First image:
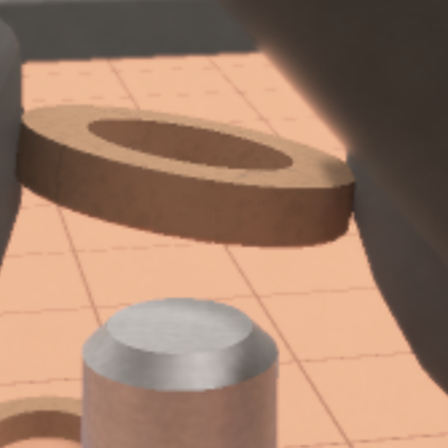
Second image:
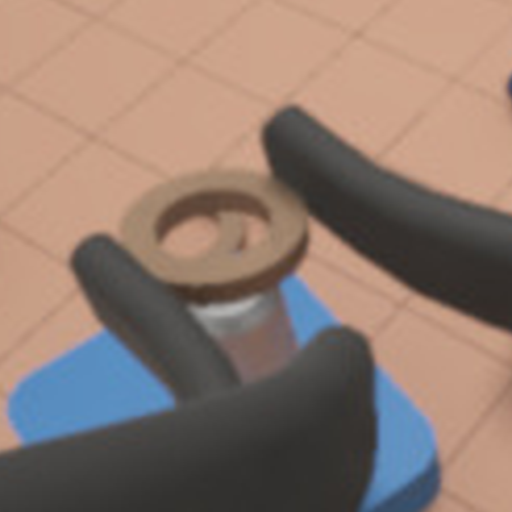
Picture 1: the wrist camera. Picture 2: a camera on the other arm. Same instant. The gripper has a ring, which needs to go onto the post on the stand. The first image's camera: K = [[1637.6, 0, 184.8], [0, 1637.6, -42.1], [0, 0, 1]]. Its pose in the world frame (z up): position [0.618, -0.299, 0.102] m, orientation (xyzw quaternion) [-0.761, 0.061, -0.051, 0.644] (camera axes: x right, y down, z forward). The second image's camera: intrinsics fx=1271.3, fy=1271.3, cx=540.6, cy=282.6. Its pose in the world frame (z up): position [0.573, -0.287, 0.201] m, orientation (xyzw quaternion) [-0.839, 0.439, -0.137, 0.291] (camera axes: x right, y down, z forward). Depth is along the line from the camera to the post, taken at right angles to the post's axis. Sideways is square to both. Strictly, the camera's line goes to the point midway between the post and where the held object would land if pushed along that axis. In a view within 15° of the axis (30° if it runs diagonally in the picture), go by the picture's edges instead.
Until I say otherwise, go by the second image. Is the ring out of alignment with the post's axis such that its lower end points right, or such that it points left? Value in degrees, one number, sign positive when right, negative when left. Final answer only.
-7
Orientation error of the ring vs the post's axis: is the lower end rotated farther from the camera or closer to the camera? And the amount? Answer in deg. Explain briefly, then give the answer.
Lower end at (217, 247)
10 mm back along its center line: (207, 190)
If it were straight, that would be at (200, 199)
The difference has a component of 8.5 px farther from the camera
At about 5.41 px/mm, that's 8.5 / 5.41 = 1.6 mm
Its tail end leans asin(1.6 / 10) = 9° that way, so its lower end points closer to the camera
Answer: closer, 9°
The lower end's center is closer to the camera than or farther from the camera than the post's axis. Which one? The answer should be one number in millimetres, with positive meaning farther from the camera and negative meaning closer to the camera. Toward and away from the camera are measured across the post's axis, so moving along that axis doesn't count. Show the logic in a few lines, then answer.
The second image: lower end at (217, 247), post at (225, 286)
The first image: lower end at (180, 199), post at (179, 324)
Let g be the gap along the axis, d the offset away from the second image's camera, and s the offset to the right in the second image
s ≈ 0.8 mm
In the second image it looks 5.5 mm out along the axis: 0.64 g + 0.76 d = 5.5
In the first image it looks 9.2 mm out along the axis: 0.93 g + 0.35 d - 0.14 s = 9.2
Solving: g = 10.7 mm, d = -1.7 mm
Answer: -1.7
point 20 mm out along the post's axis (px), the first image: (179, 72)
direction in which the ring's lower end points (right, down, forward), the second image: [-0.02, 0.75, 0.66]
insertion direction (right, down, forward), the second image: [0.03, 0.61, 0.79]
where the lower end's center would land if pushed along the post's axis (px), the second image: (234, 293)
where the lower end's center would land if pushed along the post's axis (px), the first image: (180, 334)
